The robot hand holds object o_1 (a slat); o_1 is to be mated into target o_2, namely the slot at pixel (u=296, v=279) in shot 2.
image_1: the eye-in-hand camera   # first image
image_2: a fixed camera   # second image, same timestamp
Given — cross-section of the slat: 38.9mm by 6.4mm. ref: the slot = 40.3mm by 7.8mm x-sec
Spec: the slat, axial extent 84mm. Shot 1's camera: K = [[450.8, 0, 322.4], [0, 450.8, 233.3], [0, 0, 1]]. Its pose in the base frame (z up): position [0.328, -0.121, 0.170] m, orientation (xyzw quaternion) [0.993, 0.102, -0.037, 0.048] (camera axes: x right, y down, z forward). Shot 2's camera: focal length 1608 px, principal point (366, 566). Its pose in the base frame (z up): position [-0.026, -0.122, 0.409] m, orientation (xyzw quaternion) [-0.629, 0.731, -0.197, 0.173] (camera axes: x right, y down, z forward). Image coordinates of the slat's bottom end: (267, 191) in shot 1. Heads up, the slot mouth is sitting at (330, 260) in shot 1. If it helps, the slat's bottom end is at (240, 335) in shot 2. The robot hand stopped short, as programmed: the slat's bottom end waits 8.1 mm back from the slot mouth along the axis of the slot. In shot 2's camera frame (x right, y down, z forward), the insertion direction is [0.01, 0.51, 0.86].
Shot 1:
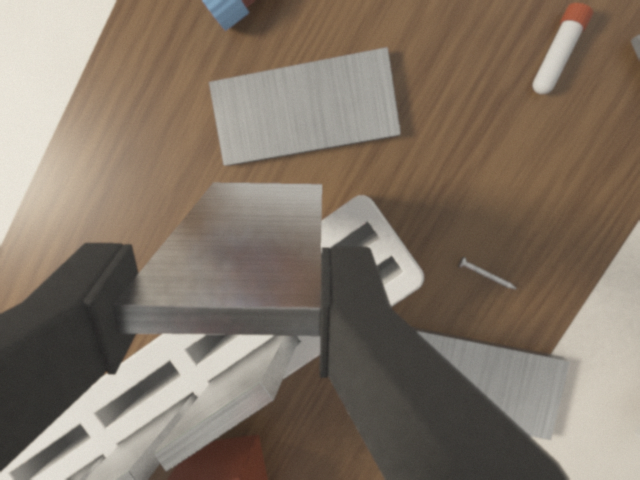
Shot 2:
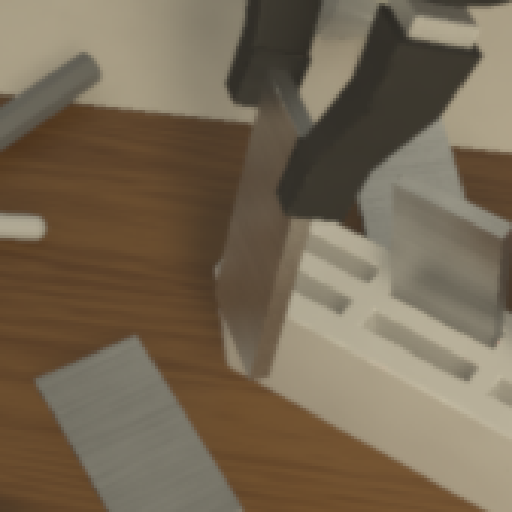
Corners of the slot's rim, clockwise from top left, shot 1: (282, 281), (367, 221), (379, 238), (293, 297)
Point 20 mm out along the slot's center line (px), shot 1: (326, 268)
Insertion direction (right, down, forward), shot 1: [0.08, -0.09, 0.99]
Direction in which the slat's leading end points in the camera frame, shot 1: [0.00, -0.38, 0.92]
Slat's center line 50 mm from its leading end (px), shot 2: (273, 208)
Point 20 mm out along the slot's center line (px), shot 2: (294, 237)
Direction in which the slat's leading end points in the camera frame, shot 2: [-0.25, 0.63, 0.73]
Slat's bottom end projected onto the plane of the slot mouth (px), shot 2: (242, 351)
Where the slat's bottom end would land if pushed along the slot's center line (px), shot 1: (272, 192)
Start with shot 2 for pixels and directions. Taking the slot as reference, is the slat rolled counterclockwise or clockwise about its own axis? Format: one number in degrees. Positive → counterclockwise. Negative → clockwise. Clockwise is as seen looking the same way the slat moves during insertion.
-37
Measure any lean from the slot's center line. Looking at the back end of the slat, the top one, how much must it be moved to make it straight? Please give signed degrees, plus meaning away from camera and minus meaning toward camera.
-9°
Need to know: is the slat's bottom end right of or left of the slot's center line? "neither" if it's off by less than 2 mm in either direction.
Left
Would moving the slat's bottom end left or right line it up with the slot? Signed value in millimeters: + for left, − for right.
-19.6
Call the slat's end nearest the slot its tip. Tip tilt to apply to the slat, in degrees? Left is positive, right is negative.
-16°
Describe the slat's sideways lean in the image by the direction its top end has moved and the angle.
Right, 16°
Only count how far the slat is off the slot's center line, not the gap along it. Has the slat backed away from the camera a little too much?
No
